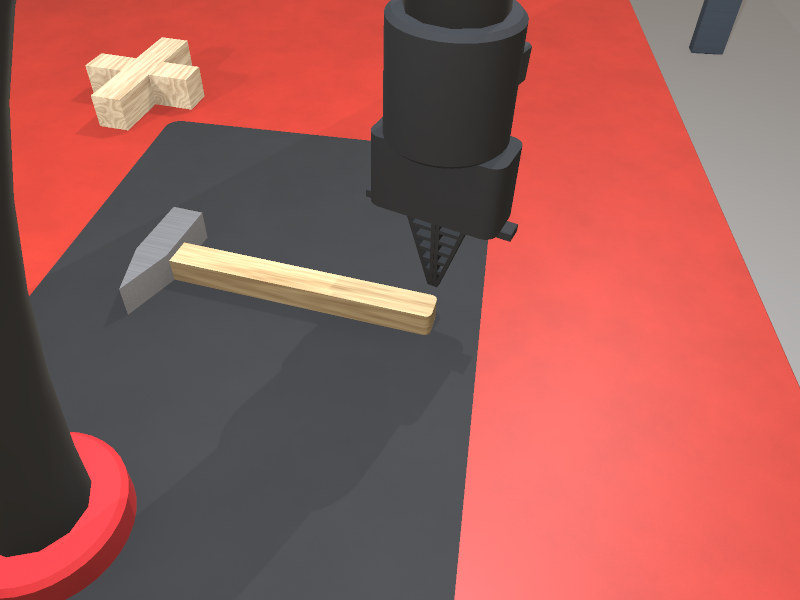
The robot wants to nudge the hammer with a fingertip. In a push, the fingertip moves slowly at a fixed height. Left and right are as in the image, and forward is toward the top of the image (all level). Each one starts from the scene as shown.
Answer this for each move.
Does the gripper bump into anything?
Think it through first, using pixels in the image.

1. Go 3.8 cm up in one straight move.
Path of the gripper's tip: (433, 283) to (437, 240)
Height above the table: 1.0 cm to 4.8 cm
Nothing is in the way.
Answer: No

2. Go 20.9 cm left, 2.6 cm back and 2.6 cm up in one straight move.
Path of the gripper's tip: (433, 283) to (108, 274)
Height above the table: 1.0 cm to 3.6 cm
After 4.2 cm, a finger hits the hammer at (378, 283).
Answer: Yes

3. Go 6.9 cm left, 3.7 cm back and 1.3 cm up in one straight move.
Path of the gripper's tip: (433, 283) to (329, 305)
Height above the table: 1.0 cm to 2.3 cm
After 2.4 cm, a finger hits the hammer at (408, 290).
Answer: Yes
